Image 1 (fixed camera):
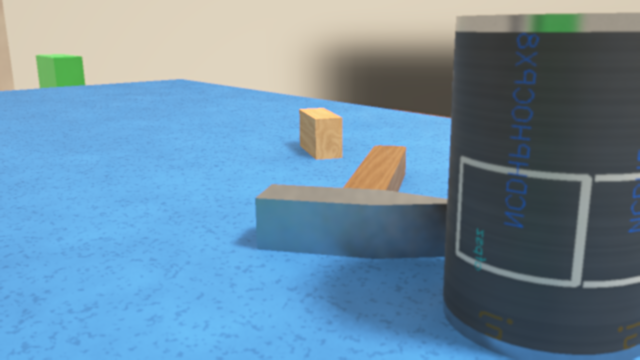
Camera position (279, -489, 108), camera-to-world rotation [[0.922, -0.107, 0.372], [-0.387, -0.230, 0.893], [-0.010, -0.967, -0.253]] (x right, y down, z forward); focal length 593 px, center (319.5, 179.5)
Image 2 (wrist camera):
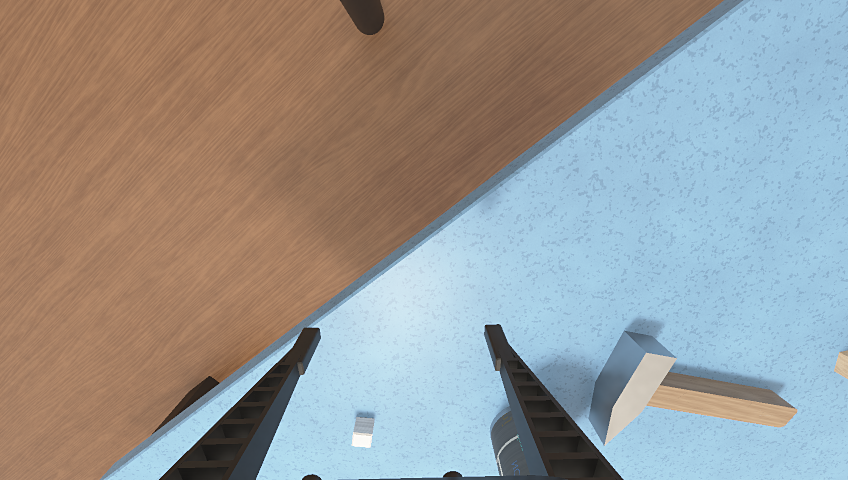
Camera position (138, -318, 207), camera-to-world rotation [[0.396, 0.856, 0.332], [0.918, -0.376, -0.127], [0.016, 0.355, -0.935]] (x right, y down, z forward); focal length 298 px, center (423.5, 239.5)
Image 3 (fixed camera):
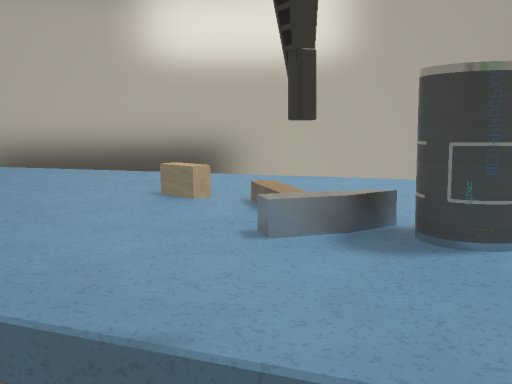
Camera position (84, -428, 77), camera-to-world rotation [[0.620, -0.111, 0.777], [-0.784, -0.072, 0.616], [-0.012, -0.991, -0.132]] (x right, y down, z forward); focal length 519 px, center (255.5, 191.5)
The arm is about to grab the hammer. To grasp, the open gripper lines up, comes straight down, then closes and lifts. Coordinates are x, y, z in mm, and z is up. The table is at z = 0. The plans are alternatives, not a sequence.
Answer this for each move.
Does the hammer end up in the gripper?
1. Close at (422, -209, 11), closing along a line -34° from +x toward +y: Yes
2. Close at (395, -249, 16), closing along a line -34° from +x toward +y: No
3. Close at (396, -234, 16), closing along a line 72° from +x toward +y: Yes
